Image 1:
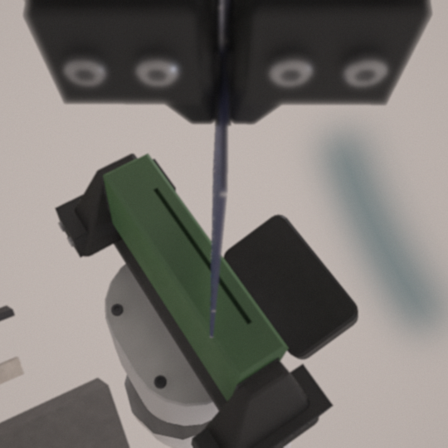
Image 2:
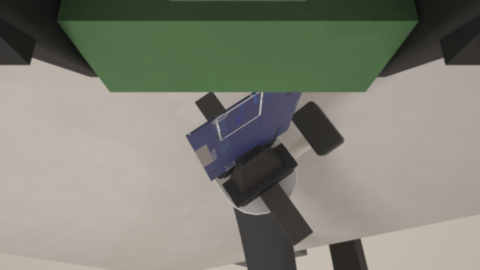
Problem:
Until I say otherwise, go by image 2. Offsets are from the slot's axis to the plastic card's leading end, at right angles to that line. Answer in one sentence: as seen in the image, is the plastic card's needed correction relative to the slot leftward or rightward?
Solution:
Its needed correction is leftward.
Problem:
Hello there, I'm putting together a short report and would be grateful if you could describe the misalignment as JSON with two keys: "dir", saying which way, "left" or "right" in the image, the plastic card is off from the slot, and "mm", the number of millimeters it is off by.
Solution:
{"dir": "right", "mm": 4.0}
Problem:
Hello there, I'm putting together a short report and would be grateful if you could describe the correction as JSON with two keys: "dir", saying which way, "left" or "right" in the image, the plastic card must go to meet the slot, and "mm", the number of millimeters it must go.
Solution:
{"dir": "left", "mm": 4.0}
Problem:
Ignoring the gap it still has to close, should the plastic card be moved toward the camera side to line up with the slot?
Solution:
No
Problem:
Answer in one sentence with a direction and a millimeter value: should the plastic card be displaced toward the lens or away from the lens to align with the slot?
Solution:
It should be displaced 1.7 mm away from the lens.
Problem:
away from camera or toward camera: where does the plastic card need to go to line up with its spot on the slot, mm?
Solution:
away from camera, 1.7 mm
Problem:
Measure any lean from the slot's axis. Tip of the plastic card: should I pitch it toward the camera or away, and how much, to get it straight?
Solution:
Away, 3°
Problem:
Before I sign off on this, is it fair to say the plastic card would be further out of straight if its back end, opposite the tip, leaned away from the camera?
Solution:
Yes
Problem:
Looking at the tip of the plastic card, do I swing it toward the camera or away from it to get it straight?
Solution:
Away
